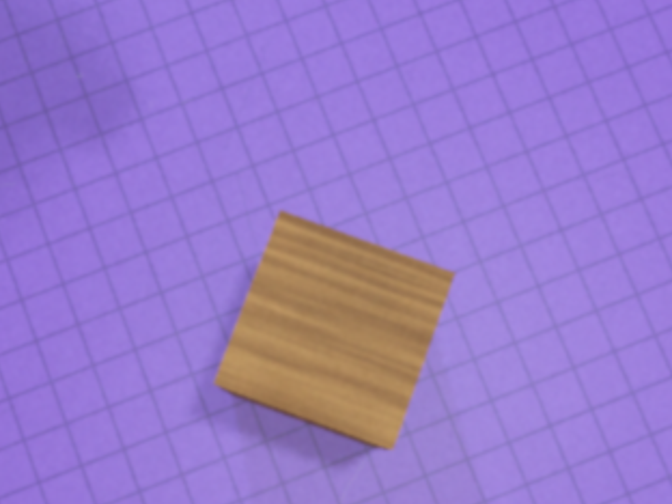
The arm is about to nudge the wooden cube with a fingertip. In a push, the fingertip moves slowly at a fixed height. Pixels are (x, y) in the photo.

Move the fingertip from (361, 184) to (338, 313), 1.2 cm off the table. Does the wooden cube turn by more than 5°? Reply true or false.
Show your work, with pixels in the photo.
In the photo, it goes mostly down.
The center of mass is at (332, 340). Projected to the push's height, it's at (331, 345).
The push's line passes through the center of mass.
Pushing down, through the center of mass, slides it with almost no turn.
Answer: false
